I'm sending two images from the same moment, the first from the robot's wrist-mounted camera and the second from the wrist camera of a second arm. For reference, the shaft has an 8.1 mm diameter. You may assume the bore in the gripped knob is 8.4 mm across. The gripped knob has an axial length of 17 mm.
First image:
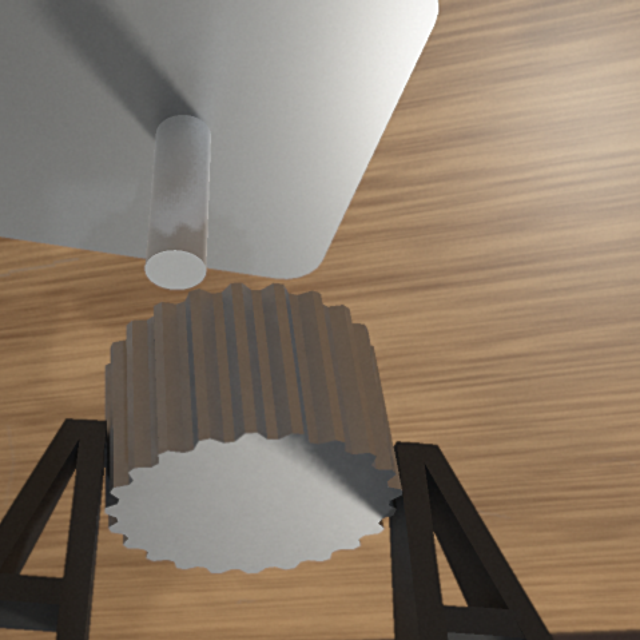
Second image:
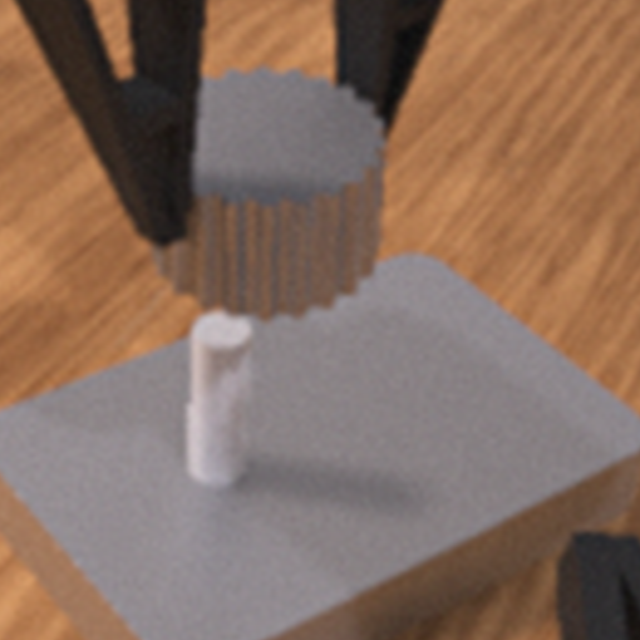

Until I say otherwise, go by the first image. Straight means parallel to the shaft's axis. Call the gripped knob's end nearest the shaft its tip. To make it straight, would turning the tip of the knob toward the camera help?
Yes

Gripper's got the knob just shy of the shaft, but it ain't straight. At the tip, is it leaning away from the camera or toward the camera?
Away

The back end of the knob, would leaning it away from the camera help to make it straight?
Yes

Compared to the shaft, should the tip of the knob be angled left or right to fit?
Right.

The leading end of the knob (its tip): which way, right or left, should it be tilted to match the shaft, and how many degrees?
Right, 5°

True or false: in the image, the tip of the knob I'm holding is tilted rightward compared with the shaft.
False

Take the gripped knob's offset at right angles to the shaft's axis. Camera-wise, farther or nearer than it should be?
Nearer

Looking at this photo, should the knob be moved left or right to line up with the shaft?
It should be moved left.

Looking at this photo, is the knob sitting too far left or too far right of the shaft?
It's sitting too far right.

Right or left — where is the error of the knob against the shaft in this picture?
Right
